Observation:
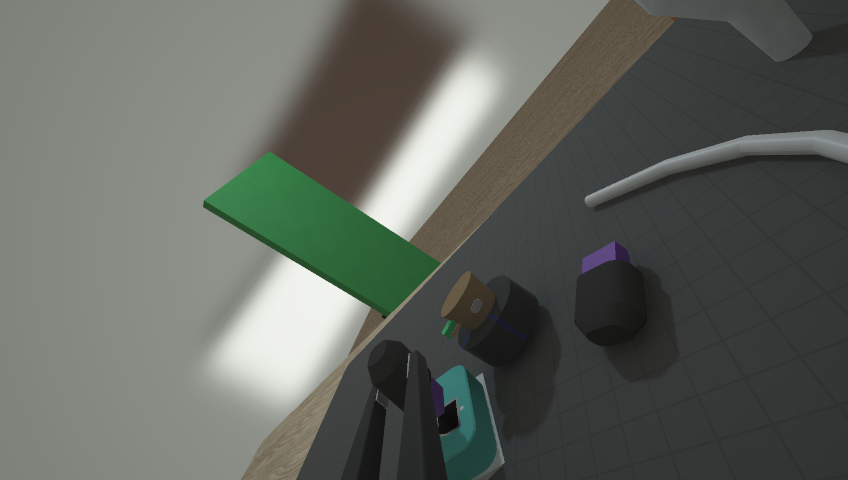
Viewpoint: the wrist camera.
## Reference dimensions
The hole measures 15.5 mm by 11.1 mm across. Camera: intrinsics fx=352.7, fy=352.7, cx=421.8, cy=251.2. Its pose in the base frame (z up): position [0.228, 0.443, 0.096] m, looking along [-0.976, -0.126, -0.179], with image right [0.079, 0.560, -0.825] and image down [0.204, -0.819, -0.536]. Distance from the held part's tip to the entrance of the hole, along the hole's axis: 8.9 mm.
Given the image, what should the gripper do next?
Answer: It's lined up and straight, so push it straight in.
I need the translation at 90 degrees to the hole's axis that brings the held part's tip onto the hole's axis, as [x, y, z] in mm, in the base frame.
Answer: [-0.1, -0.1, 0.0]
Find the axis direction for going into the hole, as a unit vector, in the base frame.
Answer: [-0.04, -0.24, -0.97]
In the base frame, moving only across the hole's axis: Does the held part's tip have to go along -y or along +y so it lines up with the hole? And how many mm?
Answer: -y, 0.1 mm
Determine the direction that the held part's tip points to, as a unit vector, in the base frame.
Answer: [-0.03, -0.24, -0.97]
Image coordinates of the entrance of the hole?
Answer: (447, 418)
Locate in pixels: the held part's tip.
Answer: (434, 406)
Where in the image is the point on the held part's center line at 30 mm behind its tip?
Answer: (388, 363)
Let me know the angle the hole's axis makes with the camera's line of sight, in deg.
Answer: 56°
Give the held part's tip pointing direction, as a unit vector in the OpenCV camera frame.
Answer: [0.66, 0.71, 0.24]
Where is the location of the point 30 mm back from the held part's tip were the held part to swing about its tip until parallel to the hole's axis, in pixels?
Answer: (388, 363)
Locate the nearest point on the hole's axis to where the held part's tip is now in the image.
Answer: (434, 406)
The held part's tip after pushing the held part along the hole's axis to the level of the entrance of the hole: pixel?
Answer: (447, 418)
